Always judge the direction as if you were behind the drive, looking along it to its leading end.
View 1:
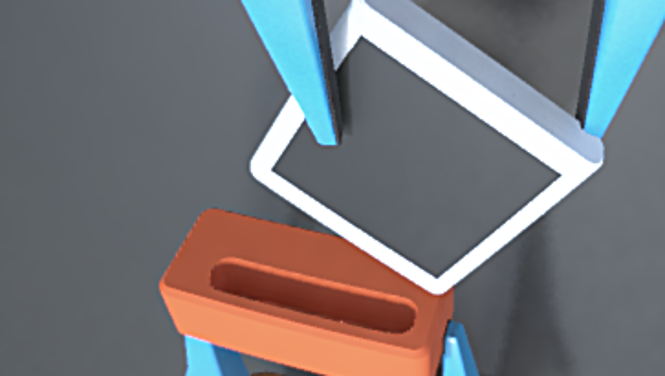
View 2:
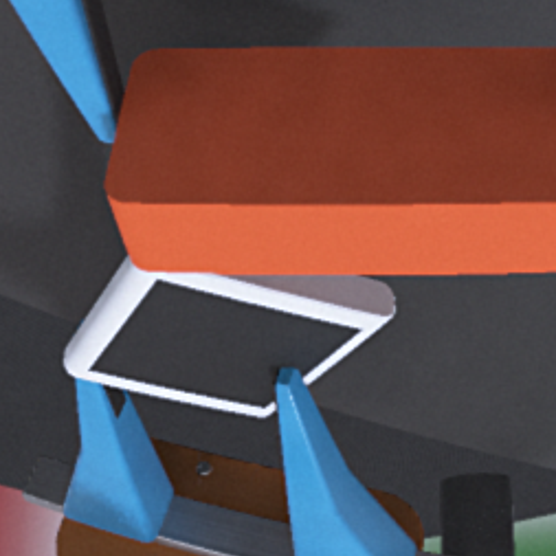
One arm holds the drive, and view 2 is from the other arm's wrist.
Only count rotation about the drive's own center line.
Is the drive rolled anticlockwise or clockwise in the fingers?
Clockwise
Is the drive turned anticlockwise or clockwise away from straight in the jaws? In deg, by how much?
18.9° clockwise
